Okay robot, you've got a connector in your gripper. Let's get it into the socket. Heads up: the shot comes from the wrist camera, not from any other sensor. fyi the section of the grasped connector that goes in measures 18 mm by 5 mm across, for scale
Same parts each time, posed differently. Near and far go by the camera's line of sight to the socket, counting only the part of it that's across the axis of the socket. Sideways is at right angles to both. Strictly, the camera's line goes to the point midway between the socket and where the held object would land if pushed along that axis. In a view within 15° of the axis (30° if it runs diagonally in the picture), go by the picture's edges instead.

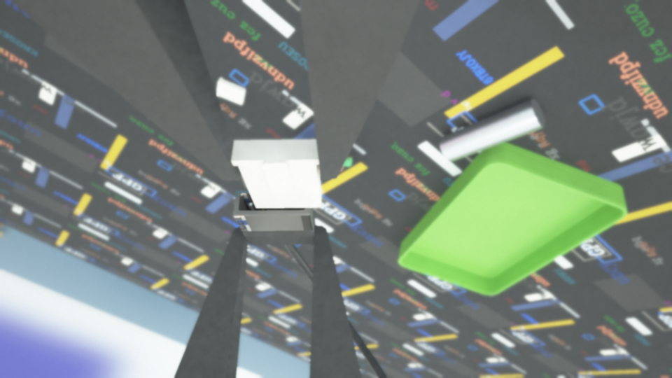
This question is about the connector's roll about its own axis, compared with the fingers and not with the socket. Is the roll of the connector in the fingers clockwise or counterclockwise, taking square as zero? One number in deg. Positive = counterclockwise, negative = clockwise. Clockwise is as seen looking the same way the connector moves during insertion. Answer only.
0
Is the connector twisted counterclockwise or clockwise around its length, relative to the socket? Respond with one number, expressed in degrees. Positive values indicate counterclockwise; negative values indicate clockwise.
0
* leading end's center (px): (288, 200)

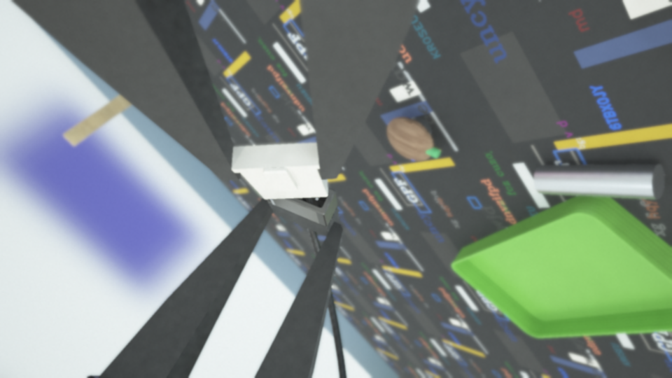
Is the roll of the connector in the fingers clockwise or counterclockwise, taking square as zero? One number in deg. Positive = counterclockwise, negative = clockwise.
0
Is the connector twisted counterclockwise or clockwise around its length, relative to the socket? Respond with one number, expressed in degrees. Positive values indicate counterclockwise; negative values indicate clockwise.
25
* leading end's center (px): (295, 189)

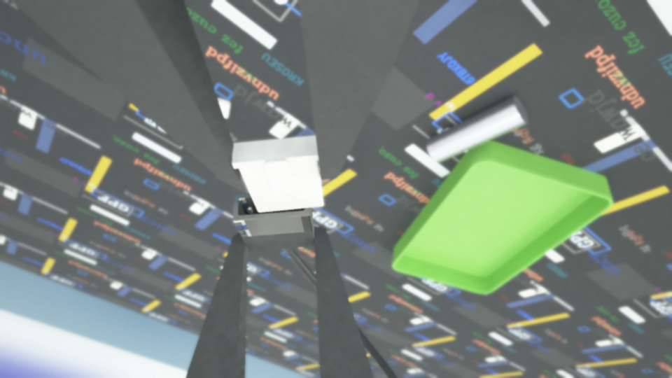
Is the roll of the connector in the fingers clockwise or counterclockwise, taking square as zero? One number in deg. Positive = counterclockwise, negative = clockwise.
5
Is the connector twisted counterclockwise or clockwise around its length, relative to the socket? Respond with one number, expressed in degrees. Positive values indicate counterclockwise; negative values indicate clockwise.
1
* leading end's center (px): (290, 201)

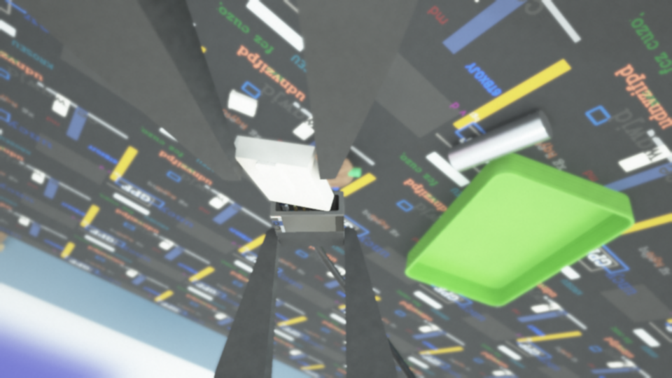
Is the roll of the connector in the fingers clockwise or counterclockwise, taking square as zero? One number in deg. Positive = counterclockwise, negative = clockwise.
-16
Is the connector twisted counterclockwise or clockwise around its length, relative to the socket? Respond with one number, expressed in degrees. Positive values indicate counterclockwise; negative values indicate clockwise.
-16
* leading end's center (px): (301, 197)

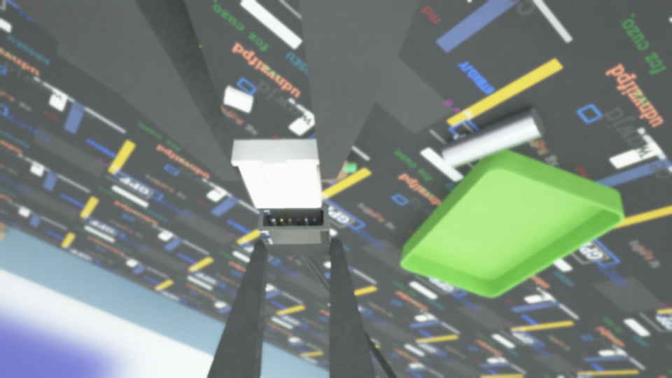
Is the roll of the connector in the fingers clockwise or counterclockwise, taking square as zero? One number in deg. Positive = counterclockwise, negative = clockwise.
0
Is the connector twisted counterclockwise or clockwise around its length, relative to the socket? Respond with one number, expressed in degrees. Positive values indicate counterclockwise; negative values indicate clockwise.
0
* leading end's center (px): (288, 200)

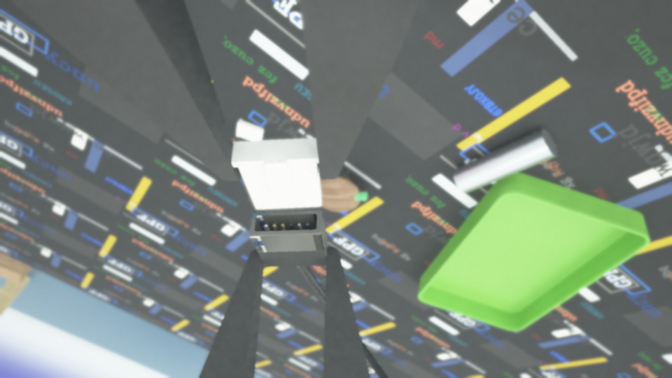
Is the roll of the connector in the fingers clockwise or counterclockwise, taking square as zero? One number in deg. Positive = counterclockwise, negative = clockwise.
2
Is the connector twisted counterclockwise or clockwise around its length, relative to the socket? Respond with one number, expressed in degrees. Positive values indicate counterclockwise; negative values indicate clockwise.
2
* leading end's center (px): (288, 200)

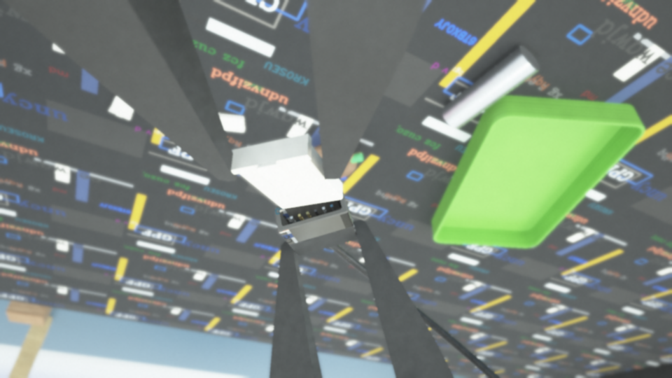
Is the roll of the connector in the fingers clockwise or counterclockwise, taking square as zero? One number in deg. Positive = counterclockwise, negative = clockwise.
0
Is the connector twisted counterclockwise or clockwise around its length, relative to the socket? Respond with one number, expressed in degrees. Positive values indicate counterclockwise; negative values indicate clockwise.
-13
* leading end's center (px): (312, 196)

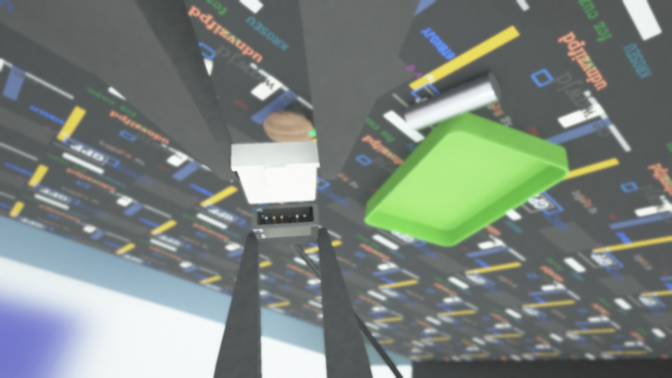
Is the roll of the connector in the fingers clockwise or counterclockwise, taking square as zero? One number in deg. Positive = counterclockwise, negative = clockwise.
4
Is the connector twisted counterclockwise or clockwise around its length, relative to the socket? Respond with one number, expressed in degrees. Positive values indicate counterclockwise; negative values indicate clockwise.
0
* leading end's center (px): (281, 193)
